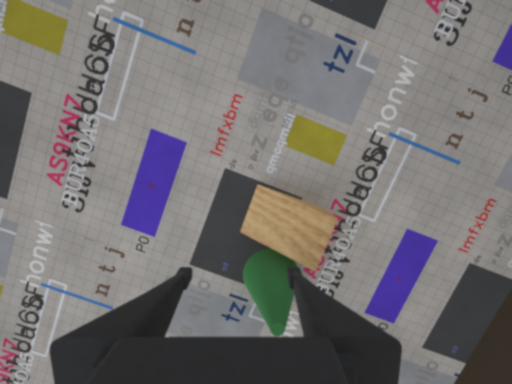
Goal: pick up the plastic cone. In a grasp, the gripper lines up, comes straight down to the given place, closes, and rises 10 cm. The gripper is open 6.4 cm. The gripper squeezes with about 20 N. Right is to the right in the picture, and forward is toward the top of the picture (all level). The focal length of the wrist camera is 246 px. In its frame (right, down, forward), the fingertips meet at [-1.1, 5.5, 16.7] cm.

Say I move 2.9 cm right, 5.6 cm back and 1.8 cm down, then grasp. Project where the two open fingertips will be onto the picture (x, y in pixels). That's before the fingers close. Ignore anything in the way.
[238, 327] and [319, 326]

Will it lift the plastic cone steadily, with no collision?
Yes
